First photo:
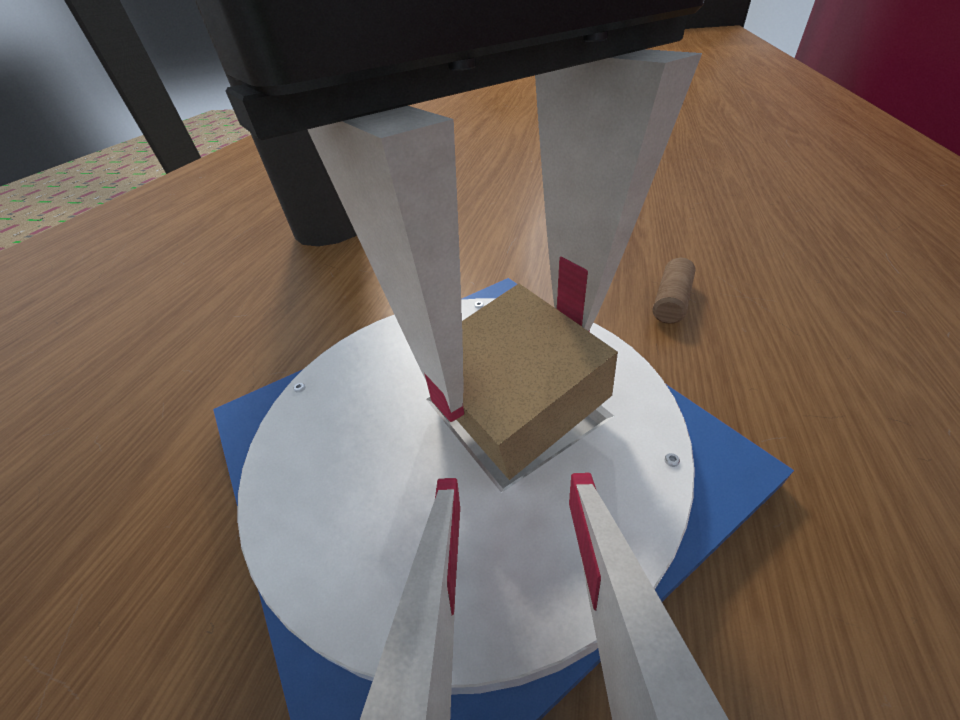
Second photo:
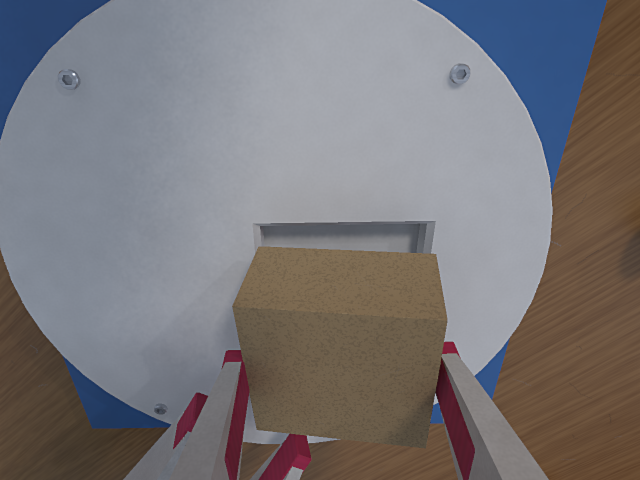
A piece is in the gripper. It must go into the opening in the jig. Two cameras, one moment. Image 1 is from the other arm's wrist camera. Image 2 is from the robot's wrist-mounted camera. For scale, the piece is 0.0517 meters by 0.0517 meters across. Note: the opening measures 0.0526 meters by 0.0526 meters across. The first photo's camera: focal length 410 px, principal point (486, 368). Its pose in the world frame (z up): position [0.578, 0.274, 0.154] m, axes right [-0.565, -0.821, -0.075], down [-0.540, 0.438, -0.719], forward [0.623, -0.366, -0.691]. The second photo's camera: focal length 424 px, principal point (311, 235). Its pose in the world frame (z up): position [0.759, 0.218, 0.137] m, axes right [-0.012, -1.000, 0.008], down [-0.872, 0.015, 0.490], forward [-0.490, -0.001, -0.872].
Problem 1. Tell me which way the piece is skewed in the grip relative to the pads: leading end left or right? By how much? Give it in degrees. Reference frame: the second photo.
right, 9°

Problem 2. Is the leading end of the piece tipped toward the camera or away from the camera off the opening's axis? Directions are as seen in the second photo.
toward

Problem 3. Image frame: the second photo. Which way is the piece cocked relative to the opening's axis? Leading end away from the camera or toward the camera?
toward

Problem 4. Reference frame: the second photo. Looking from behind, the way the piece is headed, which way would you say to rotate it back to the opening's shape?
Clockwise.

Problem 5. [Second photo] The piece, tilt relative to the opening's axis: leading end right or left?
right

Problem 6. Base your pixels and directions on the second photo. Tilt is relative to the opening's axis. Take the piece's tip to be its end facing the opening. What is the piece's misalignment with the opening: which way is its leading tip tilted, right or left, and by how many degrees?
Right, 9 degrees

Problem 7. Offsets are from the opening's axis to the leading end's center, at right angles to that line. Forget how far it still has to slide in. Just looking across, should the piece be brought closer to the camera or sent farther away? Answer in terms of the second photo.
closer

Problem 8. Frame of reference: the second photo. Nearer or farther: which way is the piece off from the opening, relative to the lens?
Farther
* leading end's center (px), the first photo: (518, 394)
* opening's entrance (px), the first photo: (516, 407)
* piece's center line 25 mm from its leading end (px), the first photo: (510, 355)
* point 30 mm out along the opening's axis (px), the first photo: (514, 354)
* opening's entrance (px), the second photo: (342, 295)
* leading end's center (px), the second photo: (345, 315)
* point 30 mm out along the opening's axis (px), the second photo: (349, 361)
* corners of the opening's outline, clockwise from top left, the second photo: (259, 229), (428, 226), (411, 351), (269, 353)
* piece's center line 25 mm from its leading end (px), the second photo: (338, 378)
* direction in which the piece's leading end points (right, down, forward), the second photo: [0.14, -0.54, 0.83]
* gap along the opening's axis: 8.8 mm
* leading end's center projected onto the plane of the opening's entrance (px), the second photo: (343, 298)
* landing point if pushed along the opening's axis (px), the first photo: (518, 408)
